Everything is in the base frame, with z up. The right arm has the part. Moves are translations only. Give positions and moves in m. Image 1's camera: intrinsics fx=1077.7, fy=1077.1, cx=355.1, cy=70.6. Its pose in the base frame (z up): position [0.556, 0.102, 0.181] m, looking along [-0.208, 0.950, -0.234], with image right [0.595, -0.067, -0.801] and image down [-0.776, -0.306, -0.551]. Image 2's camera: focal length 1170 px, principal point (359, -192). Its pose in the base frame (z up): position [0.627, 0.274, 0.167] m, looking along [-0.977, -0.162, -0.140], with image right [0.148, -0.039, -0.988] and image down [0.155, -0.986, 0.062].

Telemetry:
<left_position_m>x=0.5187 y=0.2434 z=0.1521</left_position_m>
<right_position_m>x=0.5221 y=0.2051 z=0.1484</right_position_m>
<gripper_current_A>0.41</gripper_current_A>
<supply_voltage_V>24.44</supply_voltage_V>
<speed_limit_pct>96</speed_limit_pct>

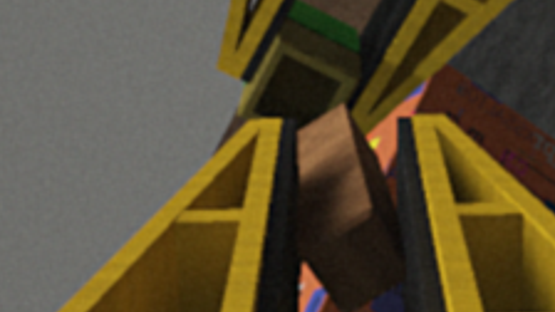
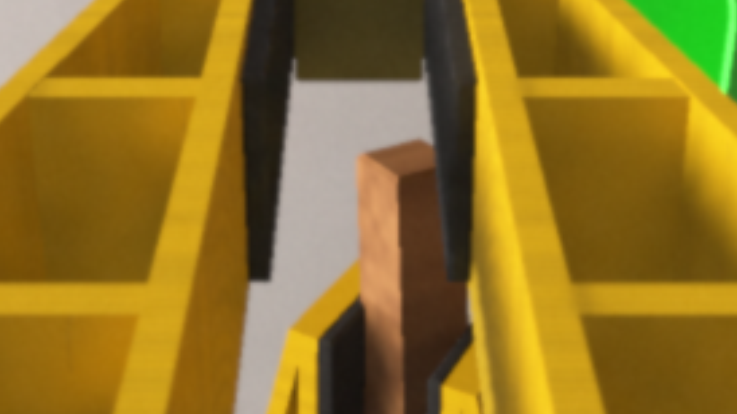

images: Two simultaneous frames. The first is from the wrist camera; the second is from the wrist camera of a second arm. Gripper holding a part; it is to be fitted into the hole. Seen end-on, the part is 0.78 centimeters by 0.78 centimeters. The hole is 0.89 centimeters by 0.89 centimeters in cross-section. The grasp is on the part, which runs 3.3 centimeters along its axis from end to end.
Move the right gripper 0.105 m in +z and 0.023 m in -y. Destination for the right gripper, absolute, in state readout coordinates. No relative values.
x=0.5221 y=0.1821 z=0.2534
